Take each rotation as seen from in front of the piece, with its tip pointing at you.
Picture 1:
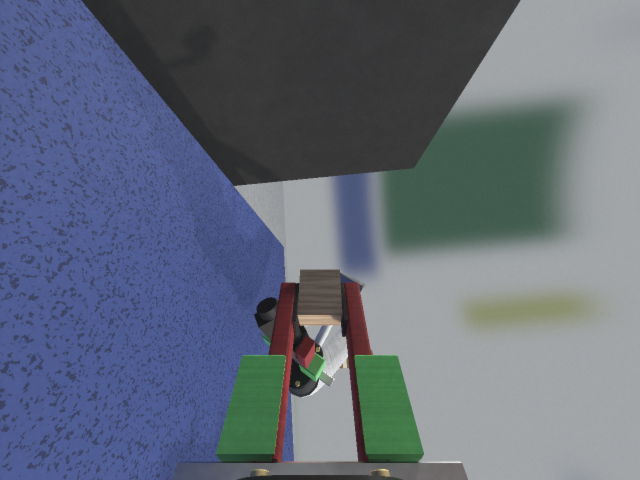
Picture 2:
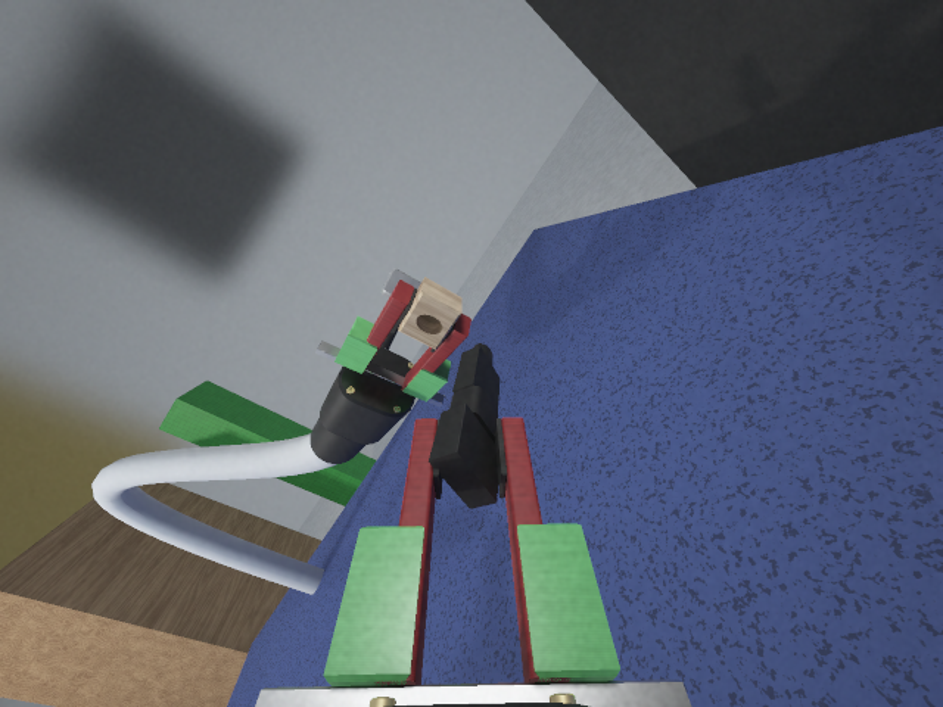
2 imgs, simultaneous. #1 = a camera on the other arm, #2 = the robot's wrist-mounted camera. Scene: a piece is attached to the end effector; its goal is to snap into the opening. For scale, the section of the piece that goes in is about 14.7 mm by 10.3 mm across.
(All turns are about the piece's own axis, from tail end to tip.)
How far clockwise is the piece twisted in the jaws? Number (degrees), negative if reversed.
29.0

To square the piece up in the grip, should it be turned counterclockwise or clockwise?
Counterclockwise
